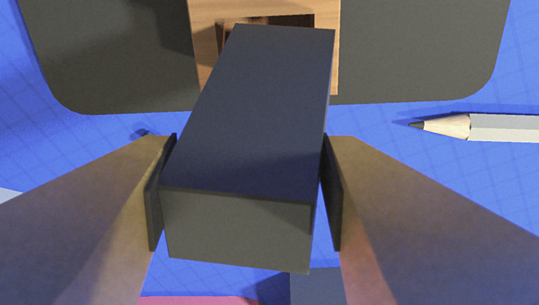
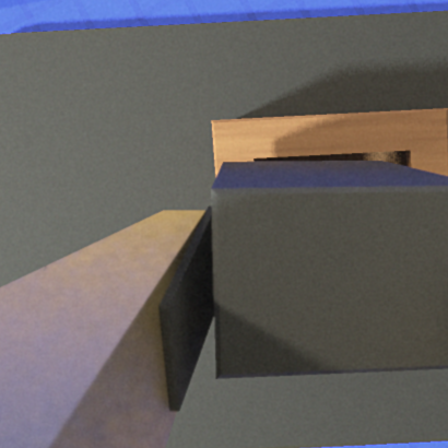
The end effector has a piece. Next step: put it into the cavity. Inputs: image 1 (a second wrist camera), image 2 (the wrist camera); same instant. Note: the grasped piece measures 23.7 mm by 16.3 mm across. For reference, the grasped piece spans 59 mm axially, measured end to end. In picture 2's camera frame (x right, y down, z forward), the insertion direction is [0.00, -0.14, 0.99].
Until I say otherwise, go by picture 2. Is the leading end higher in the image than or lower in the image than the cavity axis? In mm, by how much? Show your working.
Leading end at (303, 214), cavity at (335, 208)
Gap along the axis ≈ 5.2 mm
Pushed straight in, it lands at (306, 211)
Its miss has a component of 2.4 px toward the bottom of the picture
Scale that way ≈ 6.32 px/mm
Offset = 2.4 / 6.32 = 0.4 mm
Final answer: lower, 0.4 mm
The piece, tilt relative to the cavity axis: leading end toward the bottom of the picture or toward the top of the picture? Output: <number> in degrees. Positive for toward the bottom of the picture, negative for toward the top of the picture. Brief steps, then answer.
Leading end at (303, 214)
50 mm back along its center line: (341, 265)
If it were straight, that would be at (263, 272)
The difference has a component of 5.9 px toward the top of the picture
At about 10.26 px/mm, that's 5.9 / 10.26 = 0.6 mm
Its rear end leans asin(0.6 / 50) = 1° that way, so its leading end points toward the bottom of the picture
Final answer: 1
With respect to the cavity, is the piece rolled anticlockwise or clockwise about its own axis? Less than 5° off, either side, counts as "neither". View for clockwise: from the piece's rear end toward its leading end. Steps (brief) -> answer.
Across its leading end, its midline runs from (227, 216) to (377, 213)
Matched to the cavity, that would run from (227, 219) to (377, 209)
So it's rolled about 3° clockwise
Final answer: neither
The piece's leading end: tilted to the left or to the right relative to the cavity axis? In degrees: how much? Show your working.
Leading end at (303, 214)
50 mm back along its center line: (341, 265)
If it were straight, that would be at (263, 272)
The difference has a component of 77.1 px to the right
At about 10.41 px/mm, that's 77.1 / 10.41 = 7.4 mm
Its rear end leans asin(7.4 / 50) = 9° that way, so its leading end points to the left
Final answer: left, 9°
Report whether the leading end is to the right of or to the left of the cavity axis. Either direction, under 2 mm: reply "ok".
left
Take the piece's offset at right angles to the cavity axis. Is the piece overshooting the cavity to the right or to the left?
left
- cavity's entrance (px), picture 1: (266, 48)
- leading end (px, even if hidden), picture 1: (284, 56)
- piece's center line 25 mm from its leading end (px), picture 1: (268, 112)
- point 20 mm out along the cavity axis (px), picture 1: (265, 88)
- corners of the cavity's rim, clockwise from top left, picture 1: (213, 18), (314, 13), (314, 76), (221, 80)
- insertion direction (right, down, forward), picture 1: [0.00, -0.61, 0.79]
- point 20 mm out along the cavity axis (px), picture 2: (329, 224)
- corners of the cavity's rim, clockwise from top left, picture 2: (253, 158), (410, 150), (415, 258), (261, 266)
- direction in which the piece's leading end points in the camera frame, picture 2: [-0.15, -0.13, 0.98]
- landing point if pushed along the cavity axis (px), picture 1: (284, 47)
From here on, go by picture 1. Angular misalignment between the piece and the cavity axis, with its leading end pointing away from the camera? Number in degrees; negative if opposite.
-1
